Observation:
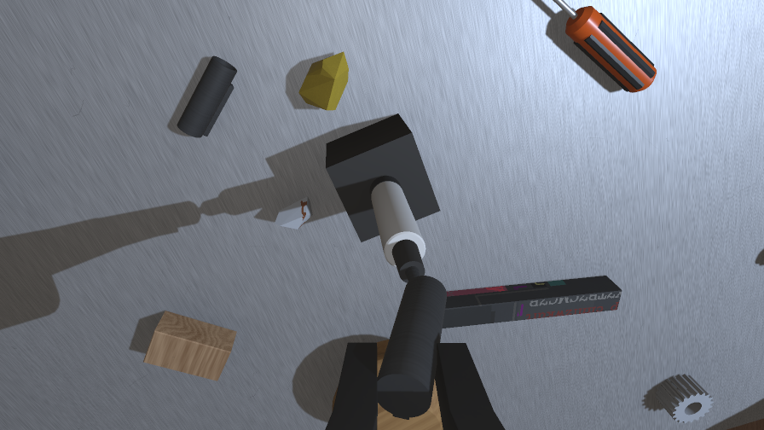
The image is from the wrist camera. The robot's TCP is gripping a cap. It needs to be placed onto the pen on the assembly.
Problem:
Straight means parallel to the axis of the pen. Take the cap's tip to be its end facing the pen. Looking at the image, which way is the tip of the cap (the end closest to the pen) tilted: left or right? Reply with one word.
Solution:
right

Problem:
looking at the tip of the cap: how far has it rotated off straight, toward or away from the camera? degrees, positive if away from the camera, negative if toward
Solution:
+6°

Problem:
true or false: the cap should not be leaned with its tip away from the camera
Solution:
true

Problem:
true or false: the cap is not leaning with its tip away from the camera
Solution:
false

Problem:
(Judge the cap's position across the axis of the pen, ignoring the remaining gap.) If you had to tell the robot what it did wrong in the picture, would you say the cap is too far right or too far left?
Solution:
I'd say it's too far right.

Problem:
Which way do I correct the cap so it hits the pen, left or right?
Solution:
left
